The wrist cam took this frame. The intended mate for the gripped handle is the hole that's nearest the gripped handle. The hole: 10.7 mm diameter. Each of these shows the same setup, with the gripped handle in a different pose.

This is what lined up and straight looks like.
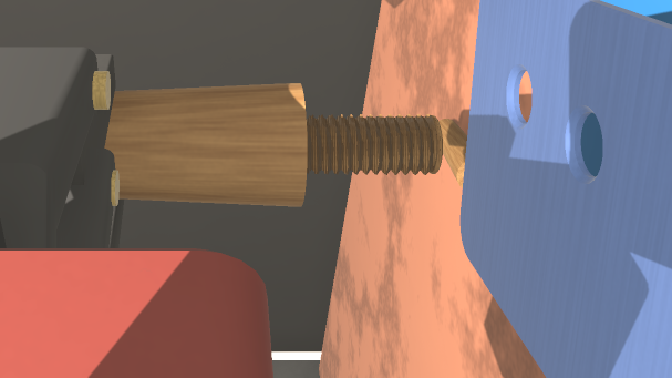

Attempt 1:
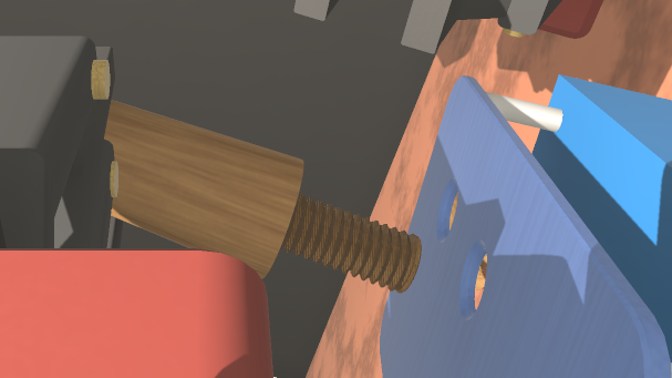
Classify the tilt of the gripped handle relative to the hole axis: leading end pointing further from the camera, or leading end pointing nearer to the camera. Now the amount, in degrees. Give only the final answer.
5° further
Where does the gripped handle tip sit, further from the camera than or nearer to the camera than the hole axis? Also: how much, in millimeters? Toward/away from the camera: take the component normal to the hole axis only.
0 mm
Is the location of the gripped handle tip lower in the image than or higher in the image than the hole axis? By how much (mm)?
0 mm
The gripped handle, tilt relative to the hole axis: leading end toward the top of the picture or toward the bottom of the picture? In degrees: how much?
6° down
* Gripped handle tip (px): (409, 264)

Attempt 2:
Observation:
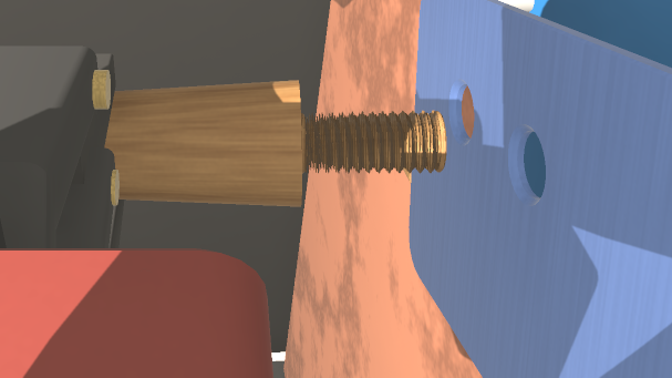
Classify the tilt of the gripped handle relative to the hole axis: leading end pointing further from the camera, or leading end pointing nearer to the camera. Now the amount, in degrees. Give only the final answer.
7° nearer
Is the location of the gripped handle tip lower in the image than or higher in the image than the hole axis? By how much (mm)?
4 mm higher
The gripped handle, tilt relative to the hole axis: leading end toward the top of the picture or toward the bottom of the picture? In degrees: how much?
2° down
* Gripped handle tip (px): (440, 141)

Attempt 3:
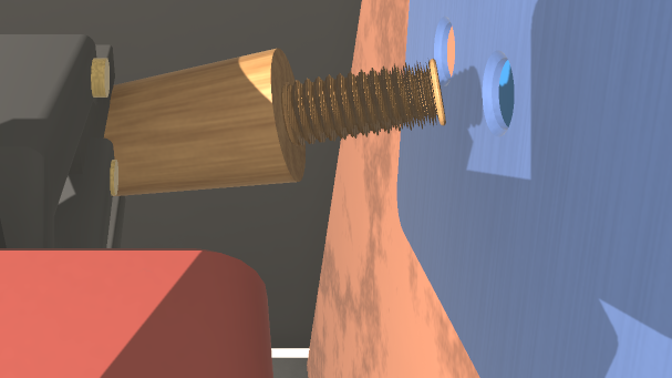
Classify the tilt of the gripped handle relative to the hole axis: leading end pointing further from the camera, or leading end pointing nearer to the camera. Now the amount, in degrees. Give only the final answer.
18° nearer
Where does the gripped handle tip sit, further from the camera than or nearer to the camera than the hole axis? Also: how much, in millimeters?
6 mm nearer
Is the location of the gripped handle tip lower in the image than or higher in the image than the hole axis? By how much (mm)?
0 mm
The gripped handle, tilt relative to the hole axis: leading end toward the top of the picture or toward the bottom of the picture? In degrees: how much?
9° up
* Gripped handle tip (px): (440, 91)
